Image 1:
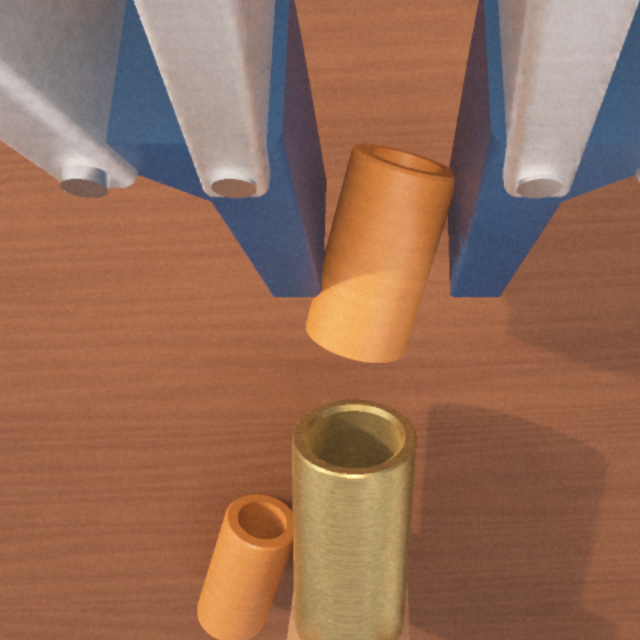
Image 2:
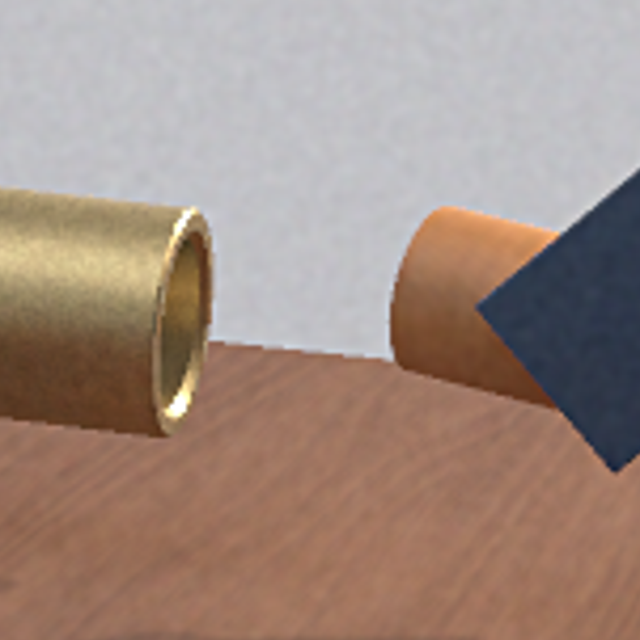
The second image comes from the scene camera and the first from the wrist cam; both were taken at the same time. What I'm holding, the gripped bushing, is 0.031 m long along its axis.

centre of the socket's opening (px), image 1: (354, 434)
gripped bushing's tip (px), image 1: (355, 337)
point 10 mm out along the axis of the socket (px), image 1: (355, 390)
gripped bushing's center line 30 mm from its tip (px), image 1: (404, 168)
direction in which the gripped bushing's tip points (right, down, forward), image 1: [-0.27, 0.91, 0.31]
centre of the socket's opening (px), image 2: (184, 324)
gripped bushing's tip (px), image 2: (429, 288)
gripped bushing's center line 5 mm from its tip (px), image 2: (473, 300)
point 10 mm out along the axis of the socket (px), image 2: (278, 335)
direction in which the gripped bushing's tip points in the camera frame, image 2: [-0.84, -0.28, 0.46]
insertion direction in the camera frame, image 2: [-0.95, -0.14, 0.28]
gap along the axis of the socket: 25 mm
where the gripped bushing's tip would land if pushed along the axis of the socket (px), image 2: (190, 261)
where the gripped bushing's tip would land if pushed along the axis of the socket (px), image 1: (352, 456)

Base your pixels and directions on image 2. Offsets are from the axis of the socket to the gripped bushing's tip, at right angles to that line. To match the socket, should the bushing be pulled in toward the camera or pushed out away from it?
Pushed out

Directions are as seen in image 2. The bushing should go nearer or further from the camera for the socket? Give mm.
Further, 1 mm.

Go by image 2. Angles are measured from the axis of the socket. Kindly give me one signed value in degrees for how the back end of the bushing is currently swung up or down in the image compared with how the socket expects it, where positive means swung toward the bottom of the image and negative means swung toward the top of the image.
+7°

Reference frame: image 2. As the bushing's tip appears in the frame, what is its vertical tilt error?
Tip tilted up

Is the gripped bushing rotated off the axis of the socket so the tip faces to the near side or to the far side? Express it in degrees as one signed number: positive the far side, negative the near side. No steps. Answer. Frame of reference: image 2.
12

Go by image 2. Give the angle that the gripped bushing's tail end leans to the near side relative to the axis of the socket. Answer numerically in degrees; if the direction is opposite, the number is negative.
12

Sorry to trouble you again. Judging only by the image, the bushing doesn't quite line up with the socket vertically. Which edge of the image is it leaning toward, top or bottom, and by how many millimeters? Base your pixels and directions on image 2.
Top, 7 mm

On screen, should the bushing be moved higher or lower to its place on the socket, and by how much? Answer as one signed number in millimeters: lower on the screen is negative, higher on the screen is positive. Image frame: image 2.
-7 mm

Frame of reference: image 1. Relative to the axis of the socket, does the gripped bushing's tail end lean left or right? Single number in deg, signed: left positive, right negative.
-13
